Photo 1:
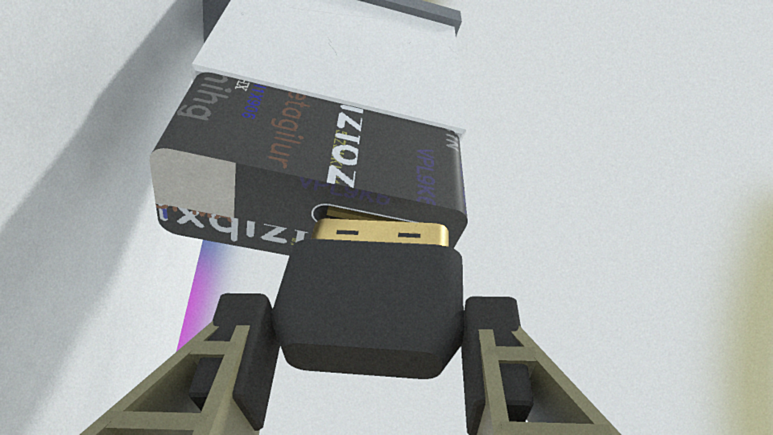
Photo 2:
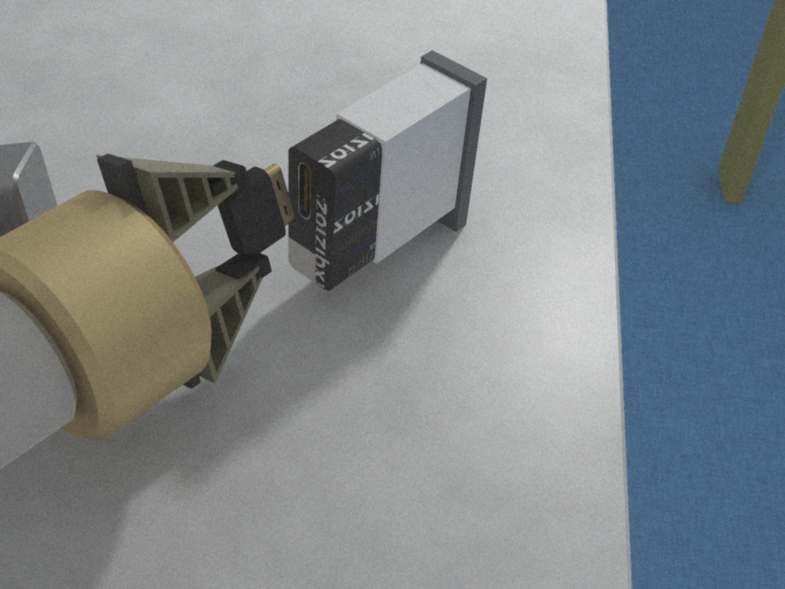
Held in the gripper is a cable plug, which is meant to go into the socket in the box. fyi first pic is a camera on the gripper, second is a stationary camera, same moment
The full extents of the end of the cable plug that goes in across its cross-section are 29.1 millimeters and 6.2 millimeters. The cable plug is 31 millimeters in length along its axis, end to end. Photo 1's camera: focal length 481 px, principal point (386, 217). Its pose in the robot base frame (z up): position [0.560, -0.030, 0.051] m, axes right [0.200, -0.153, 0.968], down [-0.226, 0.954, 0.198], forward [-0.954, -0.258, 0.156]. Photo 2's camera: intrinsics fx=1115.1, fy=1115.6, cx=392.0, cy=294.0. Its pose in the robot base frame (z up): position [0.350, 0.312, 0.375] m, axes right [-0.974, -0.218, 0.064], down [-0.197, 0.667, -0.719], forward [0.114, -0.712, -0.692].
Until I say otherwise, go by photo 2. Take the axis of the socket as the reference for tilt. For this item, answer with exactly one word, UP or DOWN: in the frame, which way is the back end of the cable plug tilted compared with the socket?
DOWN
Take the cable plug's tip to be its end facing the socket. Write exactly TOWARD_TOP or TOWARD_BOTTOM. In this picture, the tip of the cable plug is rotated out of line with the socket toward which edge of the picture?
TOWARD_TOP
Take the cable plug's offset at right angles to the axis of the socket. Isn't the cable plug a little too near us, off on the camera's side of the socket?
No
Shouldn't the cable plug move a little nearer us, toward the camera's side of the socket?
Yes
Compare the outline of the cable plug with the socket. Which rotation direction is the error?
Counterclockwise
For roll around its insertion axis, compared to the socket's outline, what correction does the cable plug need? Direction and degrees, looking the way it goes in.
Clockwise 17°
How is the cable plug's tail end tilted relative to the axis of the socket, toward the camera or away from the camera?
away
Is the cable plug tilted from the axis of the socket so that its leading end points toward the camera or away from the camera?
toward
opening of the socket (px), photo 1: (375, 224)
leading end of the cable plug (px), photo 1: (380, 230)
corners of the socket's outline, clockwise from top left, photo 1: (316, 202), (439, 227), (430, 245), (312, 221)
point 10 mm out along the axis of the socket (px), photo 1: (373, 258)
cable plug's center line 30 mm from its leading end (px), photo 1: (362, 355)
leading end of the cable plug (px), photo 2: (284, 192)
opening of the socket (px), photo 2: (304, 191)
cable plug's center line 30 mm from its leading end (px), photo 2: (232, 226)
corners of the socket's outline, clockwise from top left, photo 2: (299, 161), (310, 168), (309, 220), (298, 213)
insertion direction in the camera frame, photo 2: [0.66, -0.49, 0.57]
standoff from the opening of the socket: 7 mm
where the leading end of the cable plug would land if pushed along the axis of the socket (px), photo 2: (295, 185)
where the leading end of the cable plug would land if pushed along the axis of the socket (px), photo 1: (382, 208)
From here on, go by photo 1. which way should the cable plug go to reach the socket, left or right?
left
